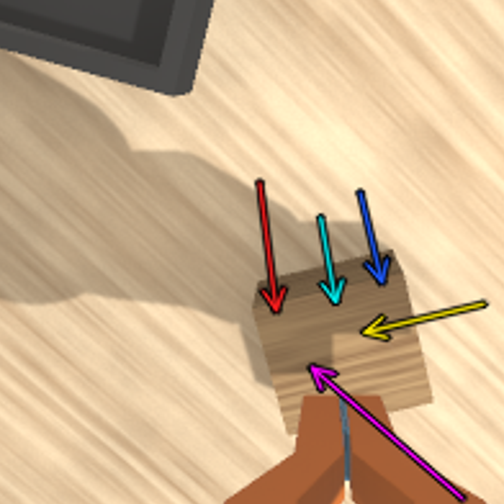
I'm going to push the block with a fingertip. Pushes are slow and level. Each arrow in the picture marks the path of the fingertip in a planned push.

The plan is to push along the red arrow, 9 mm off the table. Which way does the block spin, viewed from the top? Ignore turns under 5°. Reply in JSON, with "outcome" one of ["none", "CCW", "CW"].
{"outcome": "CCW"}
